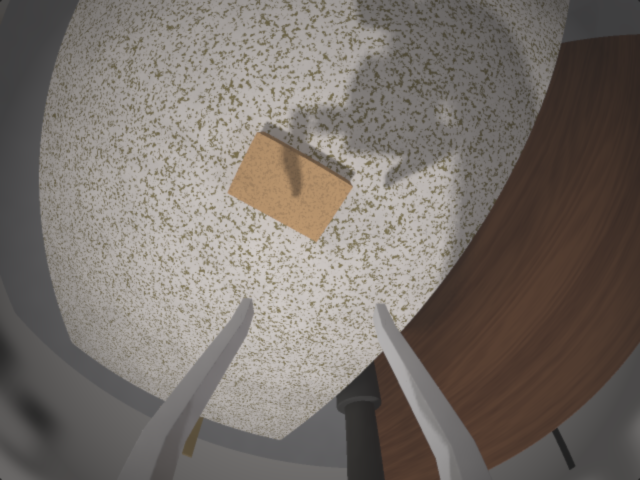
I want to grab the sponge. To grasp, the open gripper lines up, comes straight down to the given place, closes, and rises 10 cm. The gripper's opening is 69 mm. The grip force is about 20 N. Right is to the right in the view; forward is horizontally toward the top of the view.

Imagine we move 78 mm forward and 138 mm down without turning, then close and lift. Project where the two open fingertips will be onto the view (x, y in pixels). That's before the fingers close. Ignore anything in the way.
[281, 145] and [352, 148]

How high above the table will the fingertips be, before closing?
8 mm

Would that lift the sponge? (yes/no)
no
